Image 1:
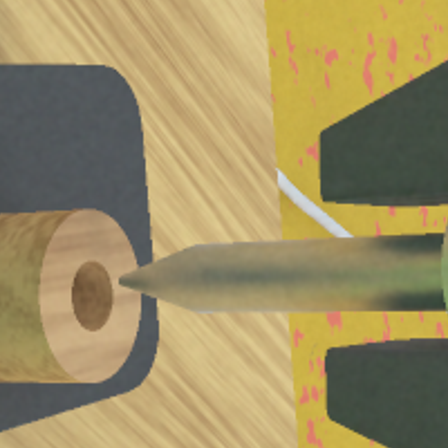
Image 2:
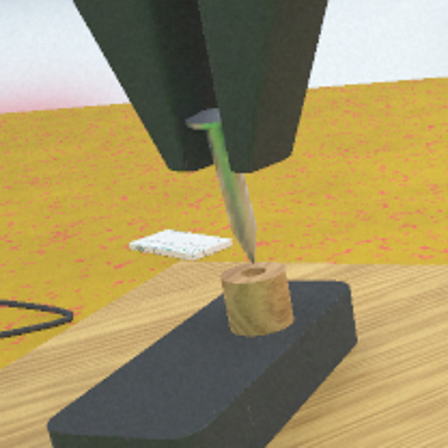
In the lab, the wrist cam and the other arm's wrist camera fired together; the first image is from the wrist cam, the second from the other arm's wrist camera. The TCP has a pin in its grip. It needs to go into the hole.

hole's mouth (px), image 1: [92, 296]
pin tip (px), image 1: [121, 280]
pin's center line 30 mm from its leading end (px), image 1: [431, 272]
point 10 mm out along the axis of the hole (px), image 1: [192, 293]
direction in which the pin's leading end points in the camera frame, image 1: [-0.76, 0.02, 0.65]
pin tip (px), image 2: [253, 262]
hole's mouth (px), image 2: [253, 272]
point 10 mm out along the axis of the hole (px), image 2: [245, 230]
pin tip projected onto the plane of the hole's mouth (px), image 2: [254, 268]
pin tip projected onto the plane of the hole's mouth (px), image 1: [108, 281]

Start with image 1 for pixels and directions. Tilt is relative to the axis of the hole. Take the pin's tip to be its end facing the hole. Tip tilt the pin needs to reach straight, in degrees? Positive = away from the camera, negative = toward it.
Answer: -7°

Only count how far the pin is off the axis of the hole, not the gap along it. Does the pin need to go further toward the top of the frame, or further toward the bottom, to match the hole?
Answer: Further toward the bottom

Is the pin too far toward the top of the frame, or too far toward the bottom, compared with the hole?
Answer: Too far toward the top

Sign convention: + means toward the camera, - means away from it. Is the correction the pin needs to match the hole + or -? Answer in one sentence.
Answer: The correction is +.

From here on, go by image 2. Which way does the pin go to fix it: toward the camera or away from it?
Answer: Toward the camera, 2.6 mm.
